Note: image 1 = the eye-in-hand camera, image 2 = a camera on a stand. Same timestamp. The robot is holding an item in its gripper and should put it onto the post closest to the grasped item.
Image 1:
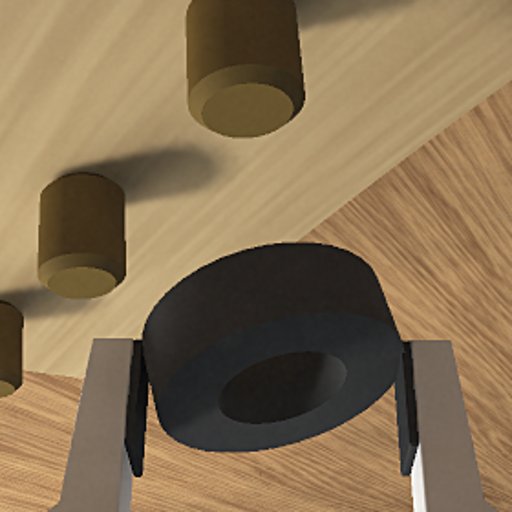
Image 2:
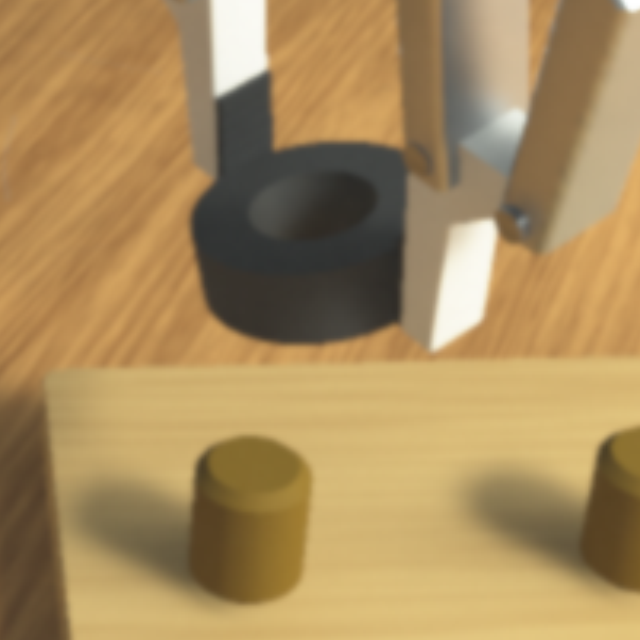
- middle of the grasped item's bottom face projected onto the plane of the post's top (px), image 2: (308, 437)
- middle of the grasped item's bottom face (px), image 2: (325, 274)
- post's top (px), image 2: (254, 463)
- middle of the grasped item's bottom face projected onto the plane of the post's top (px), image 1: (248, 152)

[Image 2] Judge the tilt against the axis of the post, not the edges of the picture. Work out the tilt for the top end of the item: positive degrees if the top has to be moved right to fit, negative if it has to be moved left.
+13°

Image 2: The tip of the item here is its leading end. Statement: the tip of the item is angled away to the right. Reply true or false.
true
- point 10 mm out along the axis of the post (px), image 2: (259, 406)
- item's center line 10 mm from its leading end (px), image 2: (314, 212)
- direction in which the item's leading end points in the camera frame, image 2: [0.20, 0.84, 0.50]
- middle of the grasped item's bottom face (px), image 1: (262, 320)
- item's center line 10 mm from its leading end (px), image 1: (280, 381)
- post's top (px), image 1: (247, 111)

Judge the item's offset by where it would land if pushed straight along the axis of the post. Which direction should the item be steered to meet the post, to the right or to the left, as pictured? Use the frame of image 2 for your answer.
It should be steered to the left.

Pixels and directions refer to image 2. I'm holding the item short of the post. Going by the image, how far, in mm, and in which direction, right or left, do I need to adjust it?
7.3 mm, left

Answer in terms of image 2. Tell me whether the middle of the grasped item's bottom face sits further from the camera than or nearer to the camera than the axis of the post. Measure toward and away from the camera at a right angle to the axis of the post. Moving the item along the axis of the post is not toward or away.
further

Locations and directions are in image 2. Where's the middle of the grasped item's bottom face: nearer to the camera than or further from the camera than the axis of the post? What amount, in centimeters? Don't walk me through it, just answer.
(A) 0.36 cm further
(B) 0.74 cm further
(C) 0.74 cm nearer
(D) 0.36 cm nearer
B
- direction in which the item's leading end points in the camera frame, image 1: [-0.31, -0.84, 0.45]

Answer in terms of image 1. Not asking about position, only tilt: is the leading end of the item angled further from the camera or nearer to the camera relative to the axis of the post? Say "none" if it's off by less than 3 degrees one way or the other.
further

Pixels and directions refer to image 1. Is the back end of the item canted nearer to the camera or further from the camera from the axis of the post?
nearer

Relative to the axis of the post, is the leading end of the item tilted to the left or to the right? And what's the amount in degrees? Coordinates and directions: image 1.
10 degrees left

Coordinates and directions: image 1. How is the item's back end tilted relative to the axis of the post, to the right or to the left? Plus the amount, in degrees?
10 degrees right
